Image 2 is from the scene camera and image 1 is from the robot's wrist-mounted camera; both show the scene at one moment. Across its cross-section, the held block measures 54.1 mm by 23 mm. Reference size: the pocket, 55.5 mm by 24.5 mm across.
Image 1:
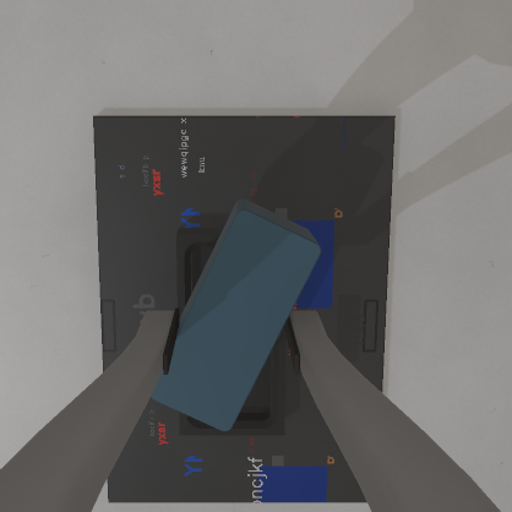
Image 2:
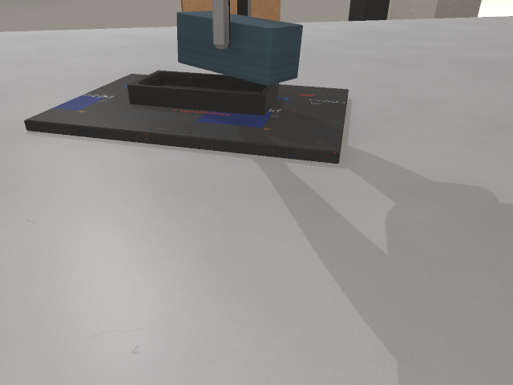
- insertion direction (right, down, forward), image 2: [-0.02, 0.88, 0.48]
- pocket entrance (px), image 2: [206, 81]
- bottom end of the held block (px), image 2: [235, 69]
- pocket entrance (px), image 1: [232, 337]
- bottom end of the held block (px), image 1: [234, 298]
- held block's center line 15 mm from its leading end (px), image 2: [236, 34]
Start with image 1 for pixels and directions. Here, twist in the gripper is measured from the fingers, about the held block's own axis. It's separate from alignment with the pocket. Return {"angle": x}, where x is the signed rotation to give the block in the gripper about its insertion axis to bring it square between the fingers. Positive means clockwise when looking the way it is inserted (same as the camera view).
{"angle": -25.7}
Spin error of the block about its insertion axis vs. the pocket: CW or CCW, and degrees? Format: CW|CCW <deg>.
CW 25.7
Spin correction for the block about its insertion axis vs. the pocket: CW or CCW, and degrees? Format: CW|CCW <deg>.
CCW 25.7
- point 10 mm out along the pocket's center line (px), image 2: [205, 59]
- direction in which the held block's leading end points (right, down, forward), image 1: [0.00, -0.13, 0.99]
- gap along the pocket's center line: 6 mm
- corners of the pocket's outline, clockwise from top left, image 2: [139, 83], [162, 72], [269, 79], [258, 92]
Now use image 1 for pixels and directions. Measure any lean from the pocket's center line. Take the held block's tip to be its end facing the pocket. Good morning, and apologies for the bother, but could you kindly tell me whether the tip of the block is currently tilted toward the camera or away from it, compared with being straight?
Away
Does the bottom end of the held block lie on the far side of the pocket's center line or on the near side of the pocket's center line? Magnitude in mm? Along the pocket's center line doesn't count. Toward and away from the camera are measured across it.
14 mm to the near side
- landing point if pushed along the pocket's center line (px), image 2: [235, 84]
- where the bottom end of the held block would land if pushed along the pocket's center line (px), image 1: [234, 291]
